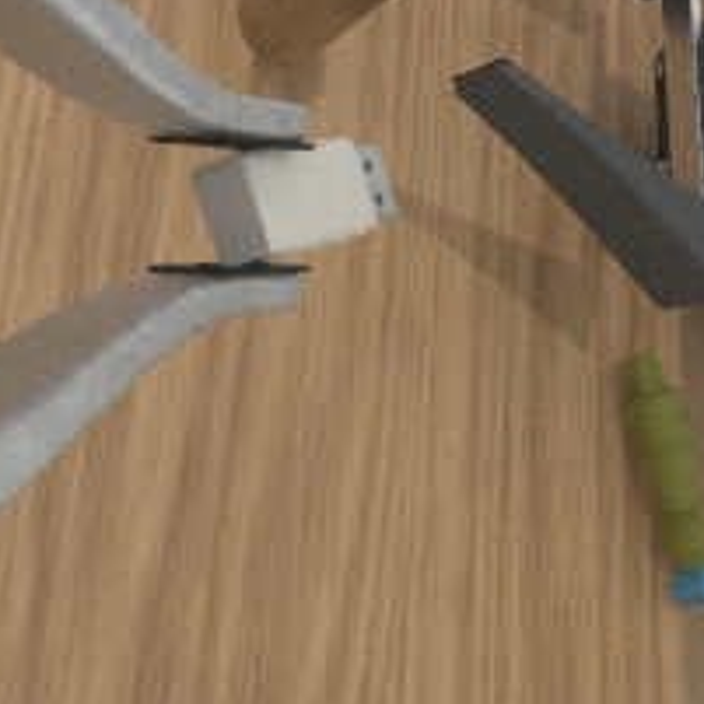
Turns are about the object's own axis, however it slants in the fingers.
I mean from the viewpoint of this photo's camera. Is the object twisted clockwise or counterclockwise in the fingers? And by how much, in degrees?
counterclockwise, 18 degrees
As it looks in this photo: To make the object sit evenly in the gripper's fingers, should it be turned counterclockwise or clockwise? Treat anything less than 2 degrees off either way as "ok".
clockwise
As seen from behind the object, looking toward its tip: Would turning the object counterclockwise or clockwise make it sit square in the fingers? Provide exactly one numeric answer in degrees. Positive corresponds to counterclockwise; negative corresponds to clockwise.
-18
